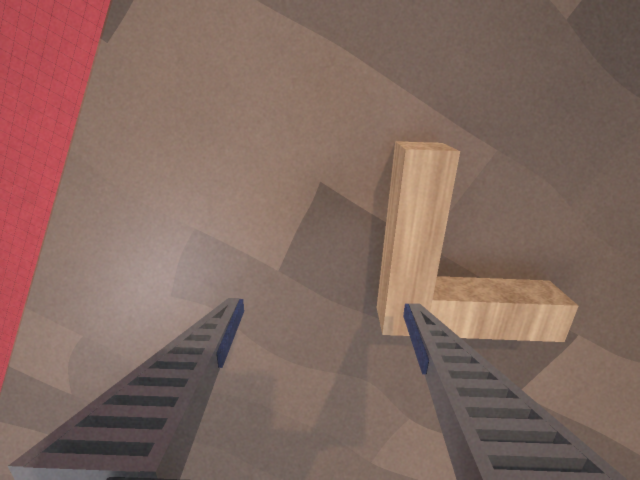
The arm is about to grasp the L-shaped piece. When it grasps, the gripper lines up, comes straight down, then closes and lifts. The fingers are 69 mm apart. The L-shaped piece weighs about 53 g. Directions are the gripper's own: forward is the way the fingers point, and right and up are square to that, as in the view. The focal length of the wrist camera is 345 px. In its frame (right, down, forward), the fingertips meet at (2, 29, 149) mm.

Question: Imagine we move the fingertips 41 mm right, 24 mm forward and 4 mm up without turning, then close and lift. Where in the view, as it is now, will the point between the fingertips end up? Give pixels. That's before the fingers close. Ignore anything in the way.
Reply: (407, 273)

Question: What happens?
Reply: It's held firmly, and lifts cleanly.
